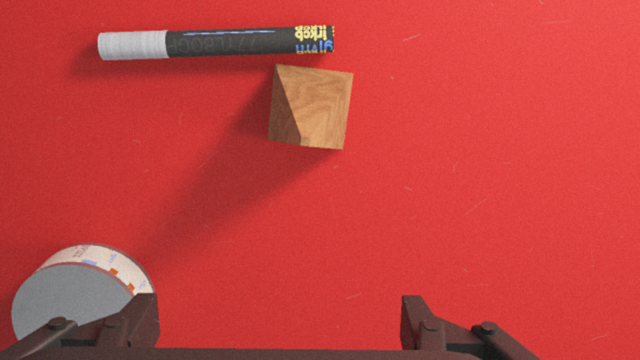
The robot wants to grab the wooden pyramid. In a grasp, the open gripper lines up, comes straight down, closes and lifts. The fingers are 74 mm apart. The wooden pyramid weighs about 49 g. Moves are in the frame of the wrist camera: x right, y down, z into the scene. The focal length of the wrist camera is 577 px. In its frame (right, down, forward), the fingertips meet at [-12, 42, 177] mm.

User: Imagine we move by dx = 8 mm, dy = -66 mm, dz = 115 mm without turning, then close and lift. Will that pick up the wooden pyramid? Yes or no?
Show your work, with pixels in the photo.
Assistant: Open fingertips: [237, 131] and [383, 132]
Their height above the table: 80 mm
Way in: clear.
The fingers overlap it by 11 mm from their tips.
Width at the pads: 10 mm
Once gripped, the pads press on it about 15° from head-on.
Weight: about 49 g
Center of mass: [308, 115], 0 mm horizontally from the middle of where it's gripped
The pads can hold that.
Answer: Yes
